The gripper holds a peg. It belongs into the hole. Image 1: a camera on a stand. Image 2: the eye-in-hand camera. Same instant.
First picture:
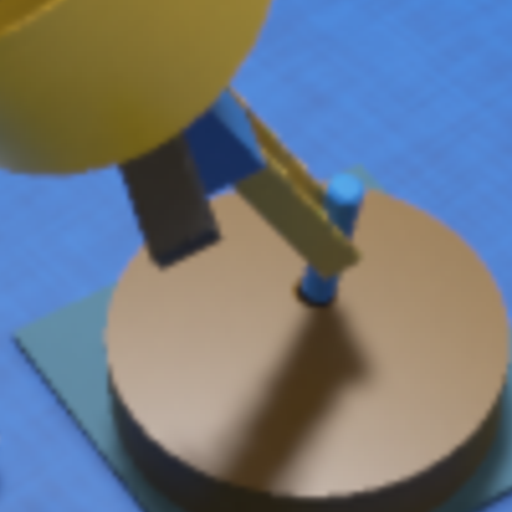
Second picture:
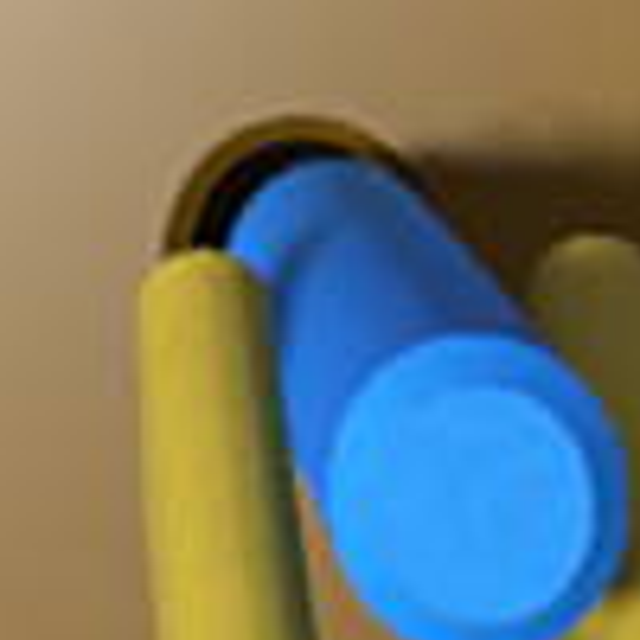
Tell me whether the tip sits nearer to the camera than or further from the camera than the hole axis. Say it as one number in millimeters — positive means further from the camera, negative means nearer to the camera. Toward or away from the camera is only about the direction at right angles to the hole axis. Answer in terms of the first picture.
-1.1

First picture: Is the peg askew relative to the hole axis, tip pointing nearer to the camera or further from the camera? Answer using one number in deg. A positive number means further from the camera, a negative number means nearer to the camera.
8

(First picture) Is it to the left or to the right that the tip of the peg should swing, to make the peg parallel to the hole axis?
right

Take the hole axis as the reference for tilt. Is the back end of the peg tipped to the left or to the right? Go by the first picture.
right
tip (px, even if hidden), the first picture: x=318, y=288
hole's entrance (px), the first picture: x=316, y=290
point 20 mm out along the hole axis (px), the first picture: x=318, y=232
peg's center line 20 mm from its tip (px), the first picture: x=331, y=242
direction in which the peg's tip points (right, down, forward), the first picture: [-0.16, 0.58, 0.80]
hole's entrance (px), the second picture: x=307, y=270
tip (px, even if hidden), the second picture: x=335, y=276
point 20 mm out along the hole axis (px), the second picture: x=251, y=403
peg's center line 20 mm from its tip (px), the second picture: x=394, y=367
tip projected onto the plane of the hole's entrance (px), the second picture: x=339, y=265
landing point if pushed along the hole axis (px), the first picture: x=318, y=294
